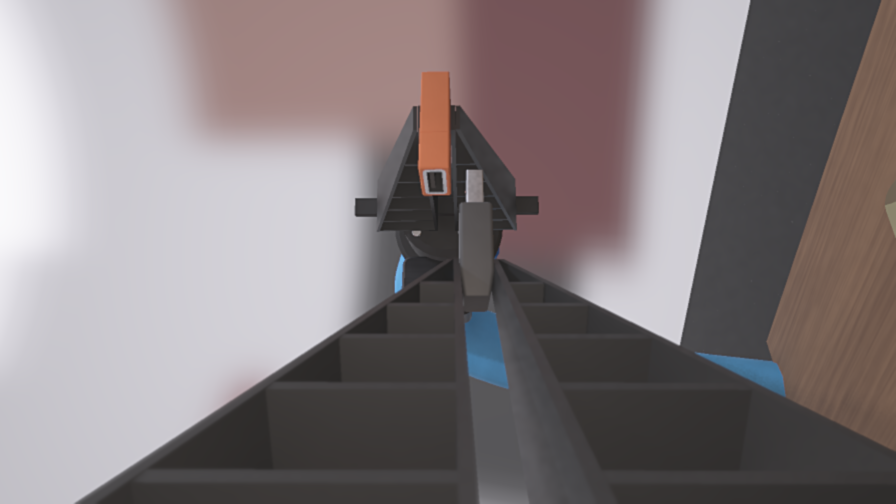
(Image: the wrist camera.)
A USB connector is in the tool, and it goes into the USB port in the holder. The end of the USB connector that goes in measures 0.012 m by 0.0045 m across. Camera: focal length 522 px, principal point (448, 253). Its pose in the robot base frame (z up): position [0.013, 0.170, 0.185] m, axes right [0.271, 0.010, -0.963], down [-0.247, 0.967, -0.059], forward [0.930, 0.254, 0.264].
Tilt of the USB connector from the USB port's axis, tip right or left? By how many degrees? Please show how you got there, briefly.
Tip at (473, 180)
30 mm back along its center line: (475, 276)
If it were straight, that would be at (475, 276)
The difference has a component of 0.0 px left
At about 3.71 px/mm, that's 0.0 / 3.71 = 0.0 mm
Its rear end leans asin(0.0 / 30) = 0° that way
Answer: 0 degrees
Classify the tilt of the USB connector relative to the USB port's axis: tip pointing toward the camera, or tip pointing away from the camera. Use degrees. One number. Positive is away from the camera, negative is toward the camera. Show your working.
Tip at (473, 180)
30 mm back along its center line: (475, 276)
If it were straight, that would be at (475, 276)
The difference has a component of 0.0 px toward the camera
At about 1.37 px/mm, that's 0.0 / 1.37 = 0.0 mm
Its rear end leans asin(0.0 / 30) = 0° that way
Answer: 0
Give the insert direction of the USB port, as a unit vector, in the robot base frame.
[0.61, -0.78, 0.16]
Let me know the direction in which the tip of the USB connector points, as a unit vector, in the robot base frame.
[0.61, -0.78, 0.16]
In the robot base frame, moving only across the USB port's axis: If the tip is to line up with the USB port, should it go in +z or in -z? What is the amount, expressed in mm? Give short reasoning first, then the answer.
Move right ≈ -11.7 mm, along [0.26, 0.01, -0.97]
Move away from the camera ≈ 10.7 mm, along [0.75, 0.63, 0.21]
z: -11.7 × -0.97 + 10.7 × 0.21 = 13.6 mm
Answer: +z, 13.6 mm
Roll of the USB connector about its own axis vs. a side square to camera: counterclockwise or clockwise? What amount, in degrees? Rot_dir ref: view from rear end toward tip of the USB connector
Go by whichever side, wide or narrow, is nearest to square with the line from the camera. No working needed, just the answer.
clockwise, 3 degrees
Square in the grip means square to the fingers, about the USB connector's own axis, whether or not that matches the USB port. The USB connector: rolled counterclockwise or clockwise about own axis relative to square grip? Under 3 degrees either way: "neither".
neither
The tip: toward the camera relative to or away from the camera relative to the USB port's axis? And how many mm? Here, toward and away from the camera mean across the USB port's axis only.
toward, 10.7 mm
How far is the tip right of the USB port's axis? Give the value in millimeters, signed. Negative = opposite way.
+11.7
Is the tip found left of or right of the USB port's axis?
right
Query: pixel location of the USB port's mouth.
(435, 182)
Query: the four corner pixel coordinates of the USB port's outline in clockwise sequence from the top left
(426, 171), (442, 171), (443, 192), (428, 192)
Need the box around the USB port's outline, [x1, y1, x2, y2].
[426, 171, 443, 192]
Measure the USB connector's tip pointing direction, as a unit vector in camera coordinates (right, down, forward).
[0.00, -0.91, 0.41]
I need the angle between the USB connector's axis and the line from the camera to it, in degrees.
58 degrees
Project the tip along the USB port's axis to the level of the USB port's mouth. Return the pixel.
(473, 163)
